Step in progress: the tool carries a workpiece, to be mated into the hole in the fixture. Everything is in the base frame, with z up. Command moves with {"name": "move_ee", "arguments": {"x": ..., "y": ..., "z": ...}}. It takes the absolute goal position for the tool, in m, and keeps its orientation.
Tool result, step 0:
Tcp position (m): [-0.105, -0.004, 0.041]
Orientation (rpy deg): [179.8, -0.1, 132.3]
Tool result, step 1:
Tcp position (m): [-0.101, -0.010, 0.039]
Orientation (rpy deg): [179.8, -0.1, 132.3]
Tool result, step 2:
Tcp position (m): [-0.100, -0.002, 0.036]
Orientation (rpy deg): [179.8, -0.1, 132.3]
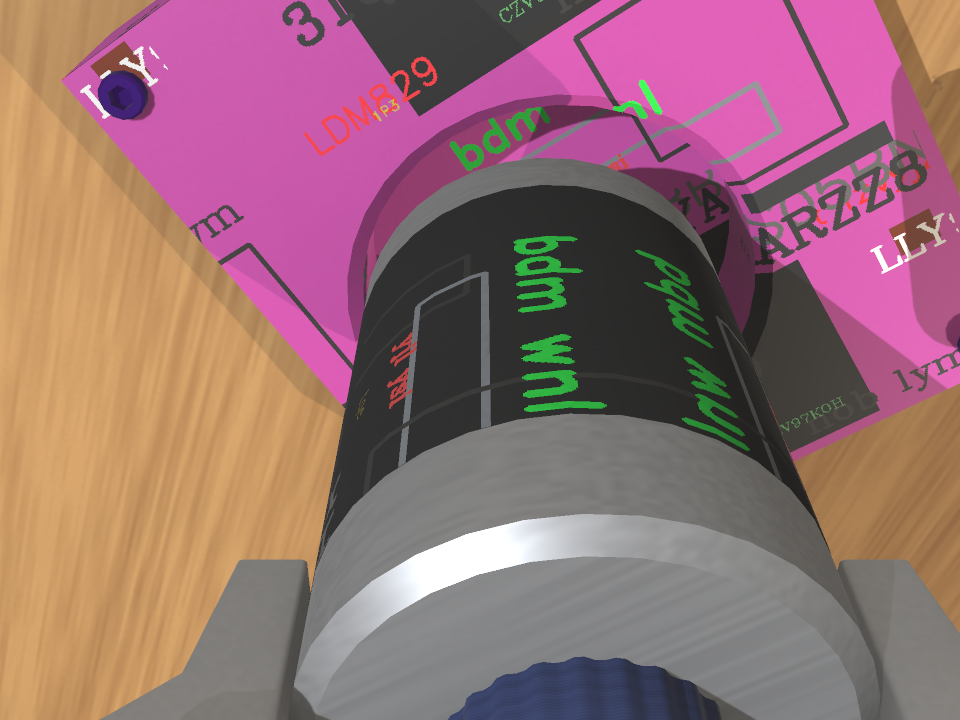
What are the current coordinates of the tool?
[-0.100, -0.002, 0.036]

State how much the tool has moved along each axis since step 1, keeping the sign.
[0.001, 0.008, -0.003]

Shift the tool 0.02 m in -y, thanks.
{"name": "move_ee", "arguments": {"x": -0.100, "y": -0.022, "z": 0.036}}
